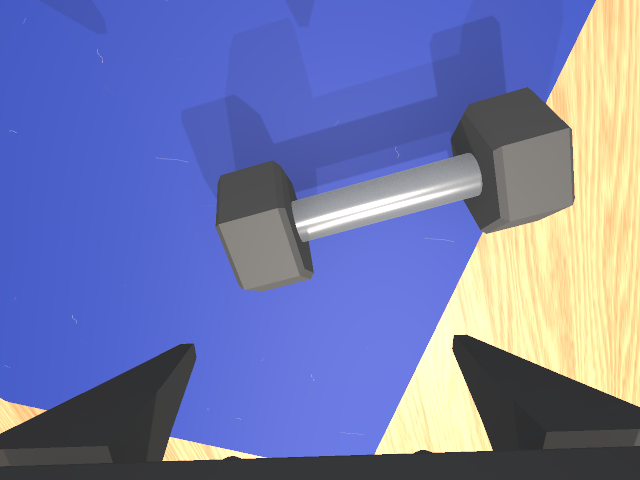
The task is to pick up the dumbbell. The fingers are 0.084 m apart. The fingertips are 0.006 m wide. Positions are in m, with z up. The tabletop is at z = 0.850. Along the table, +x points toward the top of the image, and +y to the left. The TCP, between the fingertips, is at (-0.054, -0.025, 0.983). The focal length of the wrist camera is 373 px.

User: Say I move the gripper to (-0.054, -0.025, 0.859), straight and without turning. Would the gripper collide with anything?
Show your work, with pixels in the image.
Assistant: Path of the gripper's tip: (324, 346) to (320, 226)
Height above the table: 0.133 m to 0.009 m
After 0.070 m, a finger hits the dumbbell at (236, 267).
Answer: Yes.

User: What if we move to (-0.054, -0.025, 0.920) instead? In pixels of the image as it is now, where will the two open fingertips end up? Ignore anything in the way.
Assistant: (234, 269) and (408, 263)

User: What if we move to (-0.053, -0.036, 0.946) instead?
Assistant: (248, 291) and (449, 284)

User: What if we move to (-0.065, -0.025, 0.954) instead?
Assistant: (219, 328) and (425, 321)

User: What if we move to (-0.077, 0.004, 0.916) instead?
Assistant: (182, 304) and (345, 299)

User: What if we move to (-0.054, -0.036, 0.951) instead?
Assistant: (244, 300) and (450, 293)

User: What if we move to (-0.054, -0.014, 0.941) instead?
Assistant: (198, 289) and (393, 283)

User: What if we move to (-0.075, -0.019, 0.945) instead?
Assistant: (213, 335) and (404, 329)

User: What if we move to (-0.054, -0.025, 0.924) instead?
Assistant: (232, 272) and (410, 266)
